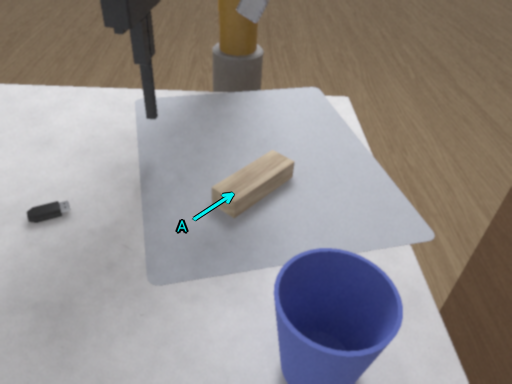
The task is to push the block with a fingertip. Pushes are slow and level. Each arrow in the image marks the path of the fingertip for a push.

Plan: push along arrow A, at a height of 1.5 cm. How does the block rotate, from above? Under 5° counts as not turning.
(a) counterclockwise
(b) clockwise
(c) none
c

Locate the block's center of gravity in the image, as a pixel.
[254, 181]
